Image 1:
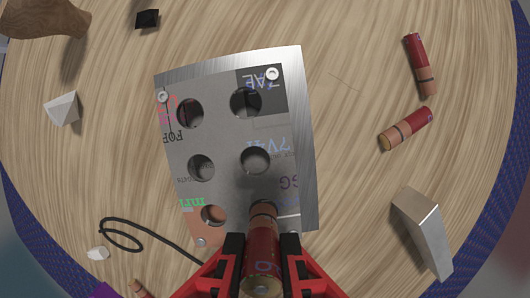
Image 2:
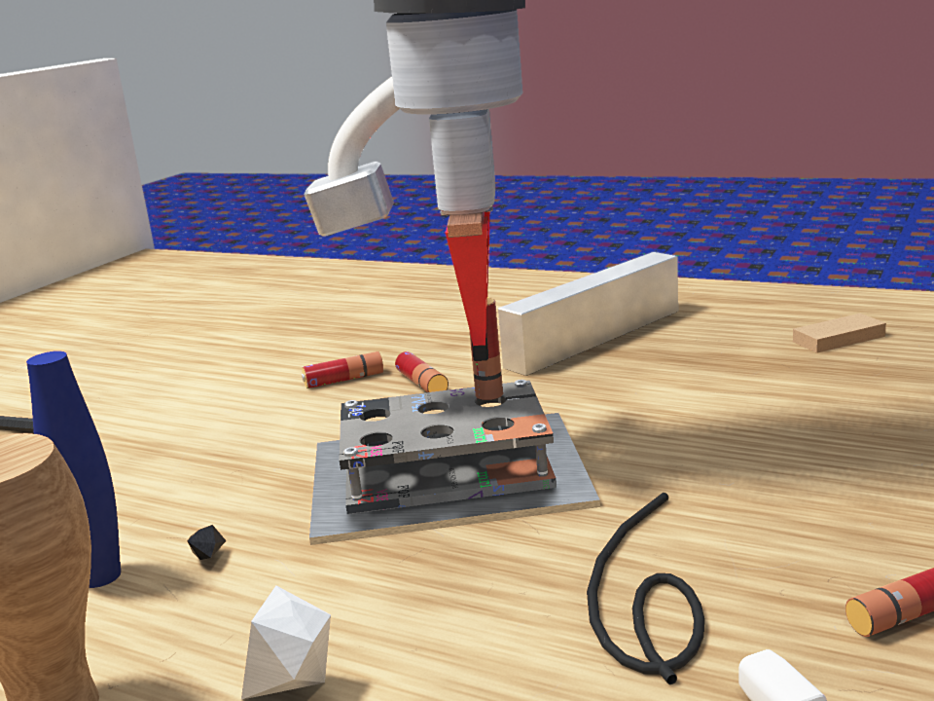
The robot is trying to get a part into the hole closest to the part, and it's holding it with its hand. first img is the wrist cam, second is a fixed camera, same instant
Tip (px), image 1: [263, 213]
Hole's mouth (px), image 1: [263, 211]
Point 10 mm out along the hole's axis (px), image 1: [263, 221]
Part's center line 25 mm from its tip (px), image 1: [262, 242]
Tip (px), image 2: [489, 394]
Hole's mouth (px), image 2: [490, 400]
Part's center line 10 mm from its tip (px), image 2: [487, 376]
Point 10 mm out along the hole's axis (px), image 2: [488, 382]
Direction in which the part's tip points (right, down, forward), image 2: [0.09, 0.93, 0.35]
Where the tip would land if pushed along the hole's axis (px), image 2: [489, 400]
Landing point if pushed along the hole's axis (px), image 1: [263, 211]
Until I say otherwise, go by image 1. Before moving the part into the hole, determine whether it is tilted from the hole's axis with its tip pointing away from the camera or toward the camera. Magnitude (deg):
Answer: 0 deg
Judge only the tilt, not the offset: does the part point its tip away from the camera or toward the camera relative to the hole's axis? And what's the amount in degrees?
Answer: 0 deg
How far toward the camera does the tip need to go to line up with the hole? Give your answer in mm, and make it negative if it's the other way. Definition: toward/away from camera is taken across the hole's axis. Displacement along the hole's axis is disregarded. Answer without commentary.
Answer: -0.4
